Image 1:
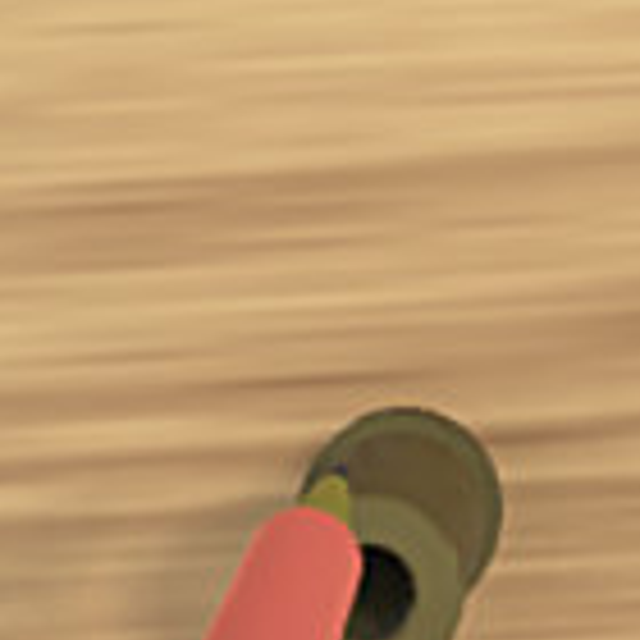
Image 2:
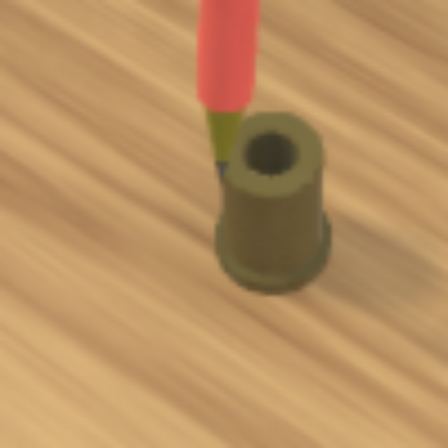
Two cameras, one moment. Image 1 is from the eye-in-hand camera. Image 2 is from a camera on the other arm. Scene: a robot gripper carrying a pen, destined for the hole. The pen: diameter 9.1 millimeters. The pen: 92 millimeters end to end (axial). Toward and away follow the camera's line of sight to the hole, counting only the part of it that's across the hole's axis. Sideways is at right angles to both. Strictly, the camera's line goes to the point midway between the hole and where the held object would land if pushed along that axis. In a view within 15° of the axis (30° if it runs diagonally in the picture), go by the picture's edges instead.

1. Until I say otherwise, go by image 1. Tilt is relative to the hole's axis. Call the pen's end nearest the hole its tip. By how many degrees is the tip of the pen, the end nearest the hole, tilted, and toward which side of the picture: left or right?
3° to the left
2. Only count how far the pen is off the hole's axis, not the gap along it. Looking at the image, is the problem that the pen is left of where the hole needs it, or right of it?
It's left of it.
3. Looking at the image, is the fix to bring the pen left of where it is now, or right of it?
The fix is to bring it right.
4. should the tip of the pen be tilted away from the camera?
yes
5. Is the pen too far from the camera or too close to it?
Too close to the camera, by 12.2 mm.
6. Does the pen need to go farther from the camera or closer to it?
Farther from the camera, by 12.2 mm.
